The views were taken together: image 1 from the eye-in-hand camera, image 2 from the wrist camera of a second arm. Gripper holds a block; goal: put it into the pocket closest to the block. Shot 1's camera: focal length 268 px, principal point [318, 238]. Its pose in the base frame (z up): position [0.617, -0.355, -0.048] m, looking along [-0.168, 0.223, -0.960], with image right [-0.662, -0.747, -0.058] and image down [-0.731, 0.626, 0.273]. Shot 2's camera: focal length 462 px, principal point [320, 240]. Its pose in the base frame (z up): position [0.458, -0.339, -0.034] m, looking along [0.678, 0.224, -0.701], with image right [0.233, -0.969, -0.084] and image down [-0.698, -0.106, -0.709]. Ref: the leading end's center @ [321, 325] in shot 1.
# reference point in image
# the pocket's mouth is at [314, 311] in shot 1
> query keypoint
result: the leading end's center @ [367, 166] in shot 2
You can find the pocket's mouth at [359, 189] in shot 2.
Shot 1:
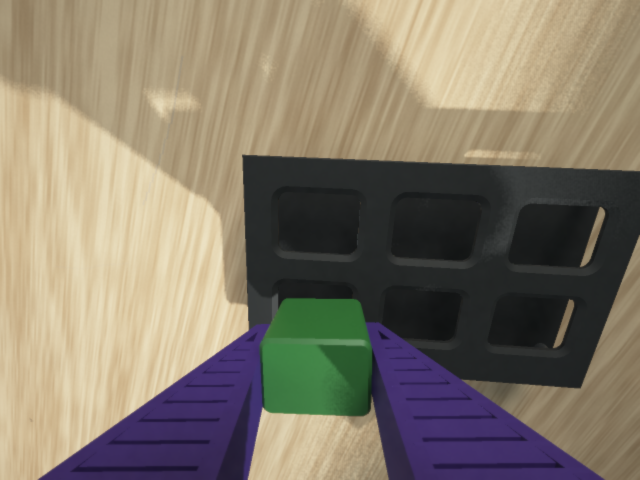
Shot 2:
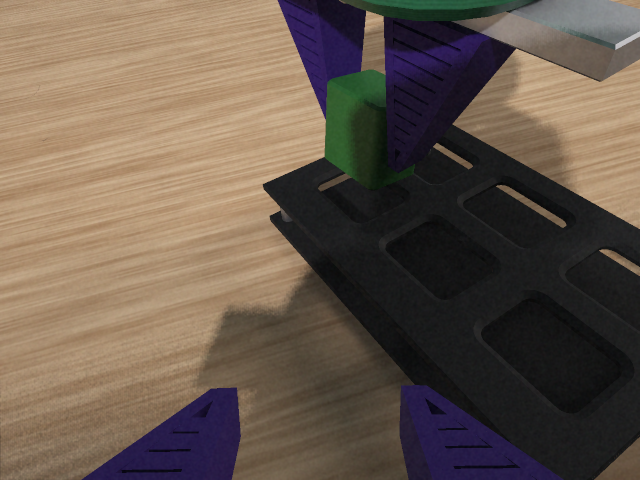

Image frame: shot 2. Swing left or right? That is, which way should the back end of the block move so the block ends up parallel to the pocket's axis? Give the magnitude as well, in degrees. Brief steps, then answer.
Leading end at [367, 166]
20 mm back along its center line: [374, 108]
If it were straight, that would be at [366, 111]
The difference has a component of 7.3 px right
At about 3.37 px/mm, that's 7.3 / 3.37 = 2.2 mm
Its back end leans asin(2.2 / 20) = 6° that way, so its leading end points left
So: Left, 6°
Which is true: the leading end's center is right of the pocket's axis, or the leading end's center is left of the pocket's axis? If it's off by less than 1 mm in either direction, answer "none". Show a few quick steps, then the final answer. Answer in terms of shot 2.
Leading end at [367, 166], pocket at [359, 189]
Gap along the axis ≈ 10.8 mm
Pushed straight in, it lands at [368, 192]
Its miss has a component of 8.4 px right
Scale that way ≈ 2.91 px/mm
Offset = 8.4 / 2.91 = 2.9 mm
So: Right
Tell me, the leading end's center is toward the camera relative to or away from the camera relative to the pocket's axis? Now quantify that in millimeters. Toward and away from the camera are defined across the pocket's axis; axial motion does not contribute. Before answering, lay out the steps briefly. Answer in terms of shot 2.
Shot 2: leading end at [367, 166], pocket at [359, 189]
Shot 1: leading end at [321, 325], pocket at [314, 311]
Let g be the gap along the axis, d the offset away from shot 2's camera, and s the offset to the right in shot 2
s ≈ 2.9 mm
In shot 2 it looks 7.4 mm out along the axis: 0.78 g + 0.62 d - 0.01 s = 7.4
In shot 1 it looks 2.8 mm across the axis (right is positive): -0.86 d + 0.51 s = 2.8
Solving: g = 10.7 mm, d = -1.5 mm
So: Toward, 1.5 mm
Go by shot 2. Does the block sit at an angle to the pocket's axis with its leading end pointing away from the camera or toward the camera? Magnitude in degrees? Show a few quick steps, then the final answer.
If it were straight, the block would be seen about 54° from end-on
It's seen about 59° from end-on
Its back end leans 59 - 54 = 5° away from the camera, so its leading end points toward the camera
So: Toward, 5°
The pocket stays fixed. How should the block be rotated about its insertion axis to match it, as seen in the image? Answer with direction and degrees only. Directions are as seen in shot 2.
clockwise 3 degrees
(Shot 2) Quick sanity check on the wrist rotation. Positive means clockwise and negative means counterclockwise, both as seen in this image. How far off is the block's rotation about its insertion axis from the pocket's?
-3°
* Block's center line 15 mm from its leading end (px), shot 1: [318, 351]
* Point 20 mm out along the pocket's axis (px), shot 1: [309, 347]
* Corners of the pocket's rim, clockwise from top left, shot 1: [277, 283], [354, 287], [349, 338], [277, 333]
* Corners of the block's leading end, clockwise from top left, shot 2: [325, 158], [364, 144], [412, 175], [371, 191]
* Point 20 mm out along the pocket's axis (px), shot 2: [358, 140]
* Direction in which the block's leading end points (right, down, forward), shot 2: [-0.03, 0.77, 0.64]
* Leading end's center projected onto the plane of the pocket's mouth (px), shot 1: [322, 308]
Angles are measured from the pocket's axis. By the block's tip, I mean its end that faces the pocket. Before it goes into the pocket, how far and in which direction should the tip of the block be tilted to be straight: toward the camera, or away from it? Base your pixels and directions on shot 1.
8° toward the camera
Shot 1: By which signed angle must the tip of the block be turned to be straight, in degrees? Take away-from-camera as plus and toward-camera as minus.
-8°
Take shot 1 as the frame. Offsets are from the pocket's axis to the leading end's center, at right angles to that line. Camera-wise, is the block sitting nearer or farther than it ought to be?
nearer
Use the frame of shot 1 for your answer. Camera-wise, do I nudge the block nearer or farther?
farther
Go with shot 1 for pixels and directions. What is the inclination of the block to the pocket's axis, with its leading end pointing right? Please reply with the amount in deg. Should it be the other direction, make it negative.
1
